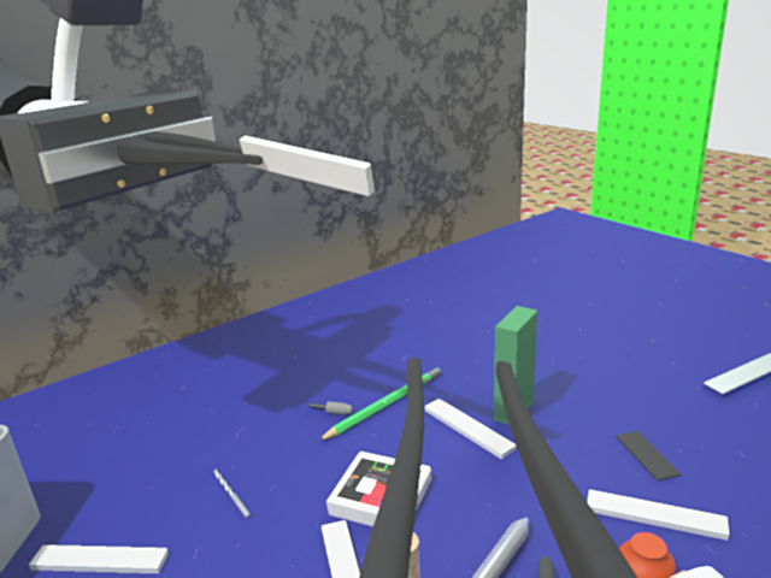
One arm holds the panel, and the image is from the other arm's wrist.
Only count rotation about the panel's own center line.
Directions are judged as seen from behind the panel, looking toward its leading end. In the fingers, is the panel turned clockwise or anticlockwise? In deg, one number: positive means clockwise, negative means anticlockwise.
14.9

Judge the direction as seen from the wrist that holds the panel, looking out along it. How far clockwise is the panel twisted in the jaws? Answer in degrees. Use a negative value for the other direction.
14.9

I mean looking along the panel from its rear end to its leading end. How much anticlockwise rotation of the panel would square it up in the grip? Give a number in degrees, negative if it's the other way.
14.9

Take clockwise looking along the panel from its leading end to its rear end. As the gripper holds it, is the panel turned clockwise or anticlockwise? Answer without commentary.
Anticlockwise
